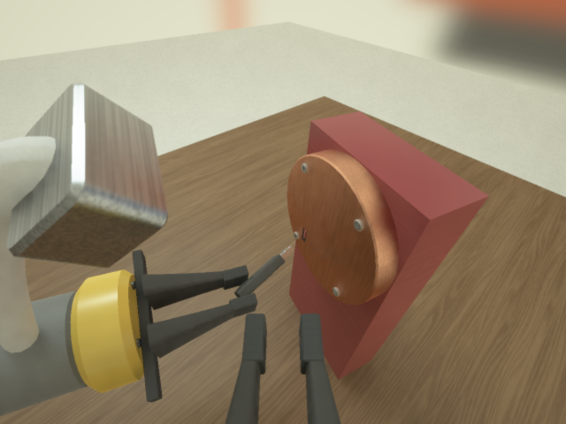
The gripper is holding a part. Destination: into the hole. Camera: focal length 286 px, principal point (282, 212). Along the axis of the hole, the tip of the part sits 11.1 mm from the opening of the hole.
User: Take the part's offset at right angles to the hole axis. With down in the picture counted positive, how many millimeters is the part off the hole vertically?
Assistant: 6.1 mm

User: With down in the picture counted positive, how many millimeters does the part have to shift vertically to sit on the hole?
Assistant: -6.1 mm

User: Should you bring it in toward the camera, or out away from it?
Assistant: In toward the camera

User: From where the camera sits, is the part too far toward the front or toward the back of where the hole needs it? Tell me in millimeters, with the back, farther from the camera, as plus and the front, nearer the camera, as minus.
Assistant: +8.2 mm

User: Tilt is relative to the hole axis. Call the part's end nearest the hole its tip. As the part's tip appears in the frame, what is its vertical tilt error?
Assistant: Tip tilted up

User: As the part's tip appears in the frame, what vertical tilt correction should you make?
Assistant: Tip tilted down

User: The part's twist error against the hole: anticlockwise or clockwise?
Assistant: The twist error is clockwise.

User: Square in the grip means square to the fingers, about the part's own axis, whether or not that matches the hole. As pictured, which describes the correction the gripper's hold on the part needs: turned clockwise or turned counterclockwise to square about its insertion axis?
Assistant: It needs to be turned counterclockwise.

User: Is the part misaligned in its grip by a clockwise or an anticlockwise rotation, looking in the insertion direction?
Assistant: Clockwise

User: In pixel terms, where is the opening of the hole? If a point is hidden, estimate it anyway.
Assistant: (304, 235)

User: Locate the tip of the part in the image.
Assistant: (290, 248)

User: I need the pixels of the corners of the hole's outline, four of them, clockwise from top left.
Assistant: (303, 227), (306, 231), (304, 242), (301, 238)

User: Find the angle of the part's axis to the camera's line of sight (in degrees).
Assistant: 69 deg

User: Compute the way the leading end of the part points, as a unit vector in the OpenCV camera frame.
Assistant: [0.70, -0.58, 0.42]

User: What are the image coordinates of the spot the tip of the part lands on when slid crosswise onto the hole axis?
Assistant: (291, 239)

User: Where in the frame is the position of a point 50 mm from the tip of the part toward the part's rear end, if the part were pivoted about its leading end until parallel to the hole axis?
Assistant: (226, 272)

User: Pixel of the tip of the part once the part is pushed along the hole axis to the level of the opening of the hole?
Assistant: (302, 244)
